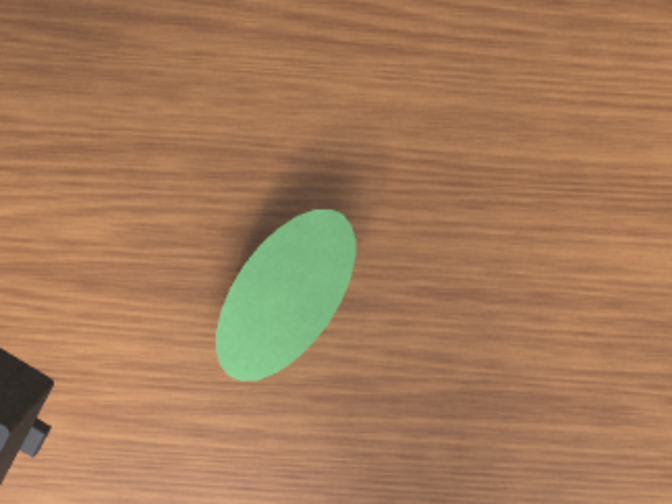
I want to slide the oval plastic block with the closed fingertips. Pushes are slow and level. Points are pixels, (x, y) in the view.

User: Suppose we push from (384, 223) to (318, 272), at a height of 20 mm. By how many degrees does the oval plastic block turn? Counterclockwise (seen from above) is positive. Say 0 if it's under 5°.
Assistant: 0

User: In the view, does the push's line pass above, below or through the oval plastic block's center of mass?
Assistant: Through it
